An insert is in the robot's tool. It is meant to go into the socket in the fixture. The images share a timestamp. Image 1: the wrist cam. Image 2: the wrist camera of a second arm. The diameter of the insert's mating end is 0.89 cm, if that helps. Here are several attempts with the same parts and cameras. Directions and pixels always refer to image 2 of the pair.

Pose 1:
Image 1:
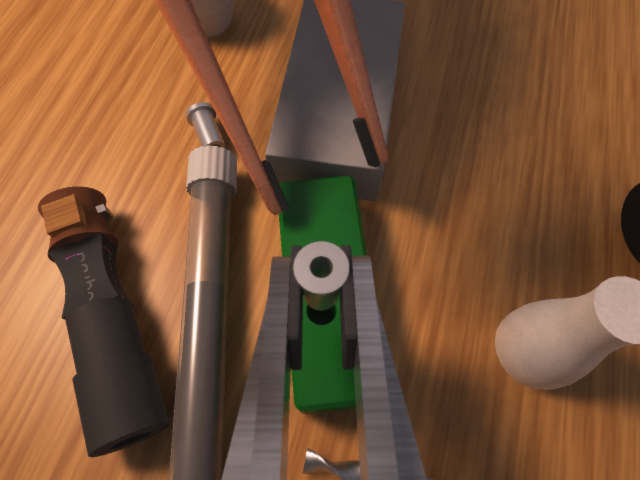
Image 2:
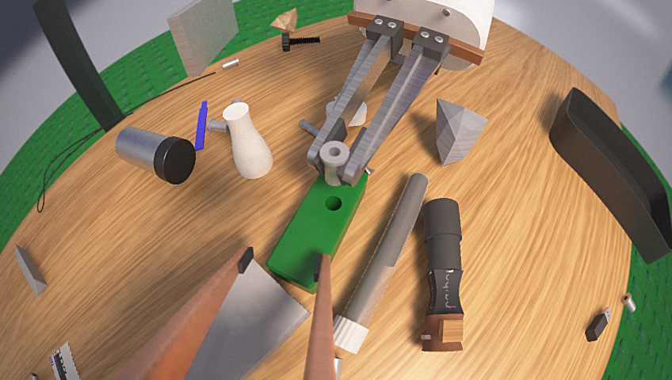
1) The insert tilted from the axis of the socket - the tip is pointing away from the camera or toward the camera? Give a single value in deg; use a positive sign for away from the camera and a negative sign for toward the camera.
0.3

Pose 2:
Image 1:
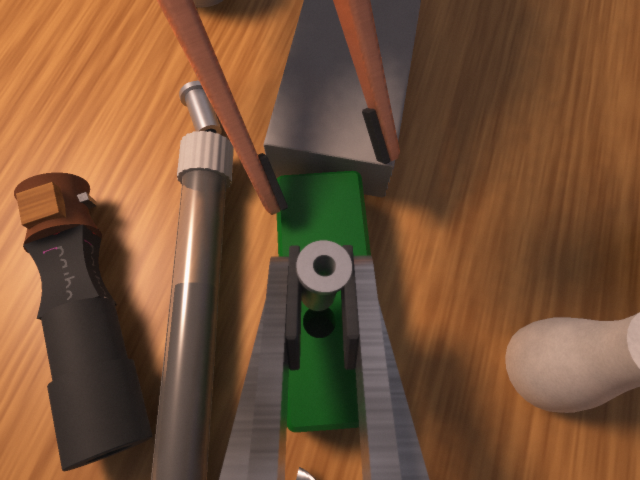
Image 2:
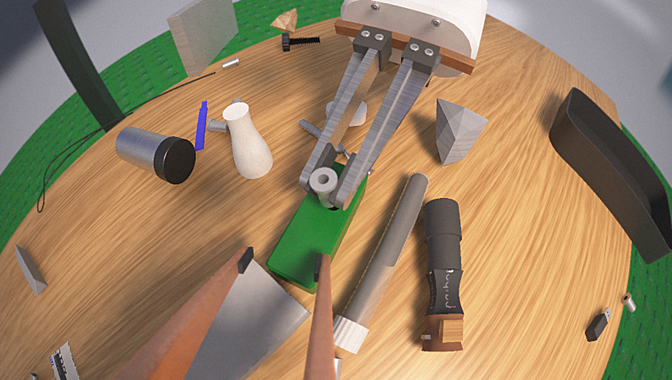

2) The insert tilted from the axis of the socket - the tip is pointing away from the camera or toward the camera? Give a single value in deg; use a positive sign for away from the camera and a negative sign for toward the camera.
2.5
